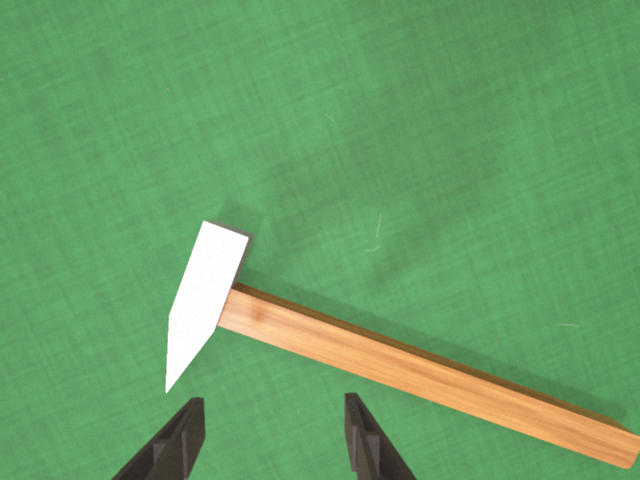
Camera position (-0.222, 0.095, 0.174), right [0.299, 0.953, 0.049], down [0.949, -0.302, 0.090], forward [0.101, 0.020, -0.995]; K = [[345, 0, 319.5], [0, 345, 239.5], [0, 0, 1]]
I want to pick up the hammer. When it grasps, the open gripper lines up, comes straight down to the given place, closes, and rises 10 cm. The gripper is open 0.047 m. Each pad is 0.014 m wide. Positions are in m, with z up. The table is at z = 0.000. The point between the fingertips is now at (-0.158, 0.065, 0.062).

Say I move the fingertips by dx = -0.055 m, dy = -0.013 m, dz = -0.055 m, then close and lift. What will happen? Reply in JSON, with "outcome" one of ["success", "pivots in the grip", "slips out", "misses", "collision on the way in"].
{"outcome": "success"}
